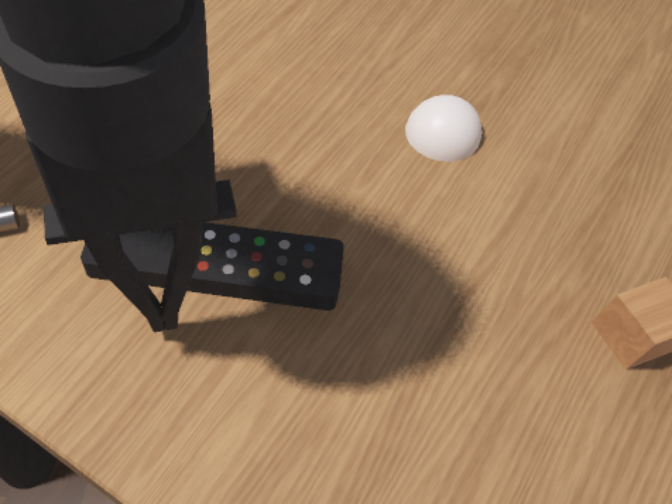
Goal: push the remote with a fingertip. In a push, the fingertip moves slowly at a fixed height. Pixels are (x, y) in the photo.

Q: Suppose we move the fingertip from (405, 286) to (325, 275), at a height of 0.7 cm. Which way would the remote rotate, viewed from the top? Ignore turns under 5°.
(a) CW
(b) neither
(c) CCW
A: b

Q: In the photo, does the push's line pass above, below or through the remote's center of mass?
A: Through it

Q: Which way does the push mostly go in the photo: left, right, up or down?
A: left
